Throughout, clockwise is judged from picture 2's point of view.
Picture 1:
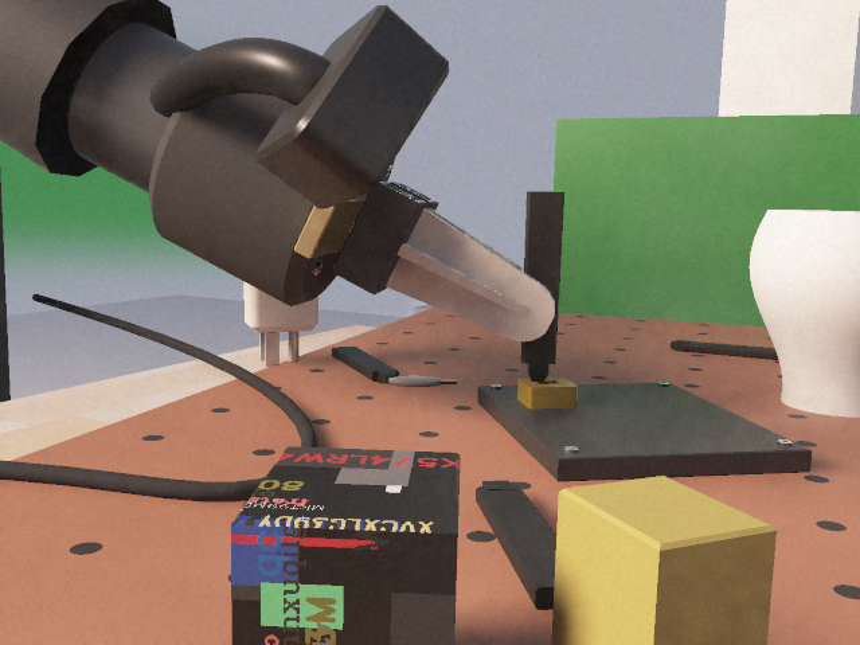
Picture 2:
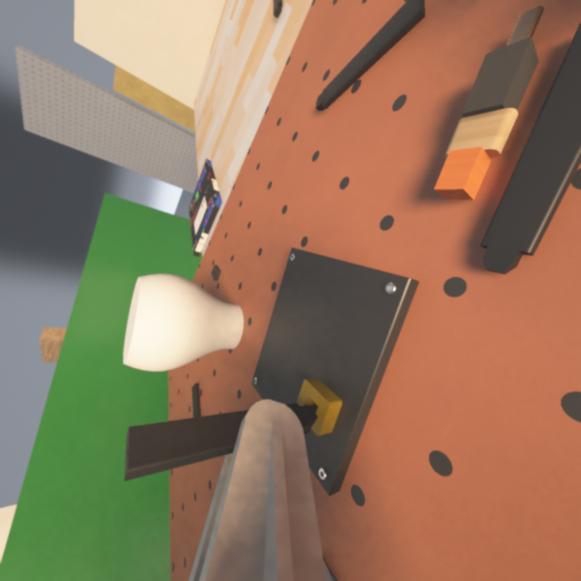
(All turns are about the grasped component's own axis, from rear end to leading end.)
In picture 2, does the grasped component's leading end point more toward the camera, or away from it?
Away
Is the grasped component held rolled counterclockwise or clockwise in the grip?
Counterclockwise
